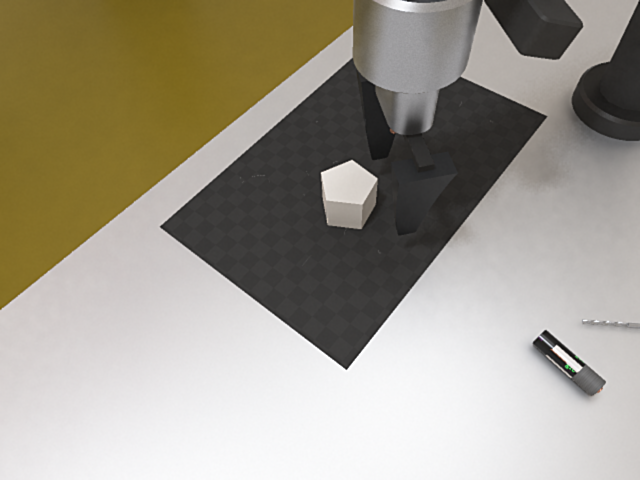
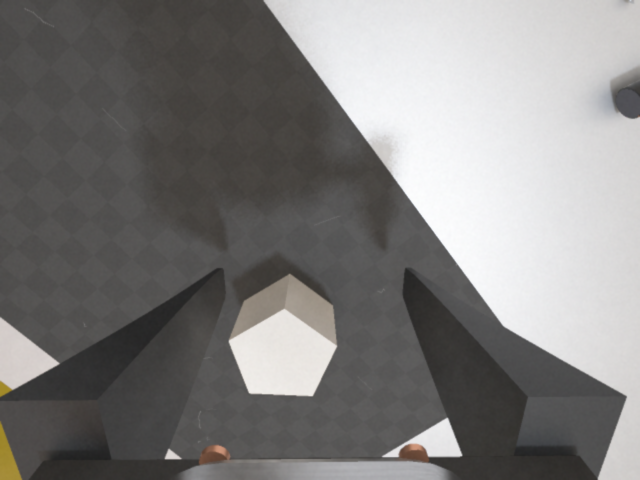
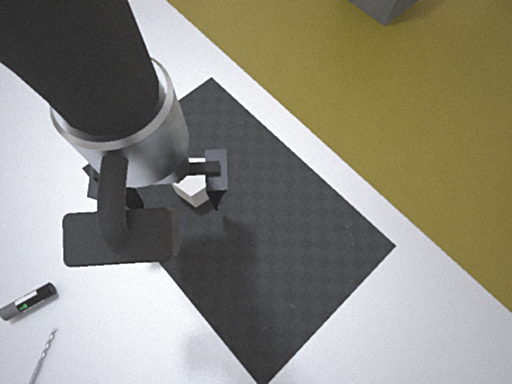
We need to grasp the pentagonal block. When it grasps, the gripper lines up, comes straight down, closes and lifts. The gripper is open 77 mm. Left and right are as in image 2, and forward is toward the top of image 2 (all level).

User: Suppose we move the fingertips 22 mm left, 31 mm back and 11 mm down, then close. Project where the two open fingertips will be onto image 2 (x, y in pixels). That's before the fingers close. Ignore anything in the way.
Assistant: [190, 330] and [348, 329]

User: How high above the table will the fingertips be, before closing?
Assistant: 18 mm

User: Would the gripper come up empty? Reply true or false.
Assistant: false

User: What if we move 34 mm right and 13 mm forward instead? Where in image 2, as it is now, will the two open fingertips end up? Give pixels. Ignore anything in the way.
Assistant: [303, 252] and [485, 251]

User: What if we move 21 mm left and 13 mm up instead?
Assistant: [163, 296] and [358, 295]

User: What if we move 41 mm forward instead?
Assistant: [215, 187] and [411, 188]

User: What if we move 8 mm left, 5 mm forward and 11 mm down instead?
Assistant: [211, 261] and [381, 260]

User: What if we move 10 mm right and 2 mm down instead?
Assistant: [248, 279] and [424, 278]

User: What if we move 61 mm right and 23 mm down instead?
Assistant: [359, 260] and [514, 260]
